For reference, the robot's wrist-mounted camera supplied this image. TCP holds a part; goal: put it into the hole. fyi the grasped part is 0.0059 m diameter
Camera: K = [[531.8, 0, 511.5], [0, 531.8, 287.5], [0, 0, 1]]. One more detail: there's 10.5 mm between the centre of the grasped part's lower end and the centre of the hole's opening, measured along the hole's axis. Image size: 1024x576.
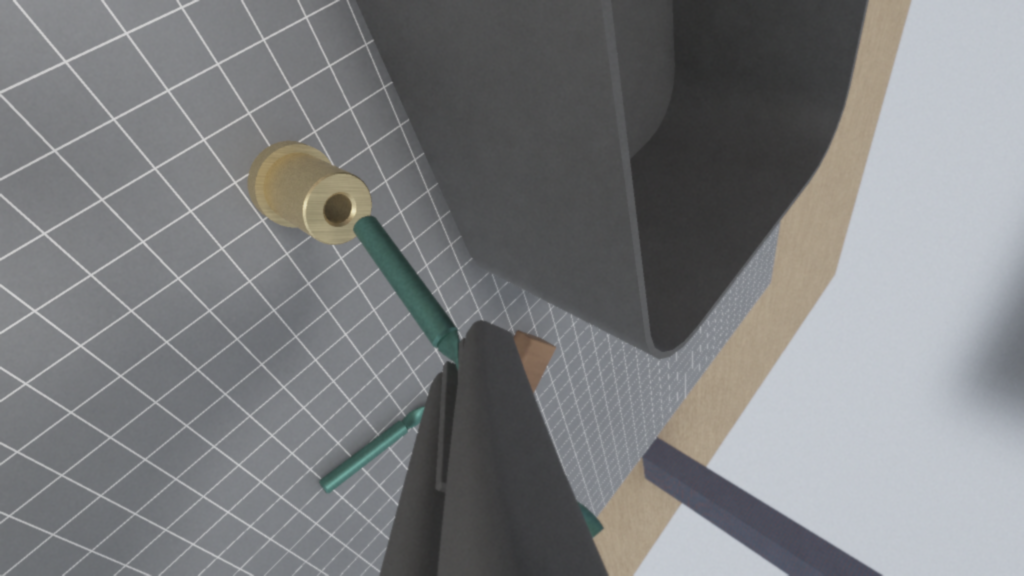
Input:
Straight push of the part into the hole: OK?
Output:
Not yet. Tilt the part's back end 20° up in the image and 9° towards the camera, pivoting on its leading end. Then guide it straight in.
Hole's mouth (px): (340,209)
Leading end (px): (364,224)
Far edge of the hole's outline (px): (351,215)
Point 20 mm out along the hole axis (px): (389,236)
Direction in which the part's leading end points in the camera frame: [-0.58, -0.69, 0.44]
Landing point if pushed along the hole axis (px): (339,210)
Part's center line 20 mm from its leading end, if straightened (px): (418,254)
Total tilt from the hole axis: 22°
